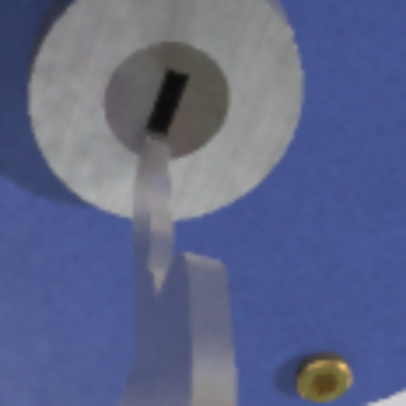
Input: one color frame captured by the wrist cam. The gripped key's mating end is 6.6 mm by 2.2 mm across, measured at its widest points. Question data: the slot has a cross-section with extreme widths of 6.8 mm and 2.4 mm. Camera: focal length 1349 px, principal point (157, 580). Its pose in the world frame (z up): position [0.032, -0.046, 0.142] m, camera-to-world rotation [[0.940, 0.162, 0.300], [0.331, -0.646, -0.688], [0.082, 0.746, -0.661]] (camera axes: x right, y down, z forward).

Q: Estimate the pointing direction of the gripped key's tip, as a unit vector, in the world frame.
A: [0.07, 0.00, -1.00]
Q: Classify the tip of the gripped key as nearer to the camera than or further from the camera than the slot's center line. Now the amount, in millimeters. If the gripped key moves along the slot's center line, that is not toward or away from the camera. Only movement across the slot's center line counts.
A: 4.6 mm further
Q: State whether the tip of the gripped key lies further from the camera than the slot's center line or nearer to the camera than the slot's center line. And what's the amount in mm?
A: 4.6 mm further
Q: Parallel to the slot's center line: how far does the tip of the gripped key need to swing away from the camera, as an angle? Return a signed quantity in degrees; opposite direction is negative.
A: -2
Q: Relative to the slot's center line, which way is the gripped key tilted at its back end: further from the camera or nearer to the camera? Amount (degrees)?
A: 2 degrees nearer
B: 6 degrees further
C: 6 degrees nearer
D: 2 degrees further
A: A
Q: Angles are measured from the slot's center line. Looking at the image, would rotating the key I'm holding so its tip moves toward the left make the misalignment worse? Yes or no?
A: No
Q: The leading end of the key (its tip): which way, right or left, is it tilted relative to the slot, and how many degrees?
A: Right, 3°
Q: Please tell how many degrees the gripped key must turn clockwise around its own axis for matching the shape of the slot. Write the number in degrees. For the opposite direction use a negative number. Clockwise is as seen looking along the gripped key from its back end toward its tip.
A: 2
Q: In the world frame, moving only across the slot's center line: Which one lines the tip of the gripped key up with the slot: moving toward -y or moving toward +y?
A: +y
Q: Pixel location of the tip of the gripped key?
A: (152, 148)
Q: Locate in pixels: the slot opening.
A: (166, 102)
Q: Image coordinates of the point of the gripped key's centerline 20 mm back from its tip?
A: (155, 261)
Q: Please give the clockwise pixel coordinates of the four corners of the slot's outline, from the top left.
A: (167, 68), (190, 75), (166, 135), (144, 129)
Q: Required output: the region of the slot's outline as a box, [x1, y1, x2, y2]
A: [144, 68, 190, 135]
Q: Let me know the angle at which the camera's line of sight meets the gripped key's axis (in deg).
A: 29
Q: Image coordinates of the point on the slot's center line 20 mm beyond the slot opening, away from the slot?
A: (186, 217)
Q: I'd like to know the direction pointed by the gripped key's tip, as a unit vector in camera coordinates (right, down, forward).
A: [-0.02, -0.73, 0.68]
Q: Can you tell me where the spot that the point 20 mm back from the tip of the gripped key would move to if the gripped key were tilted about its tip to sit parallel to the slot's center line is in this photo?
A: (169, 264)
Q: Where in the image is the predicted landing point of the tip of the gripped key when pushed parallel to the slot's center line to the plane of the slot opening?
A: (152, 147)
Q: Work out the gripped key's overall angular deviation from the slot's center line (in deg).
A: 4
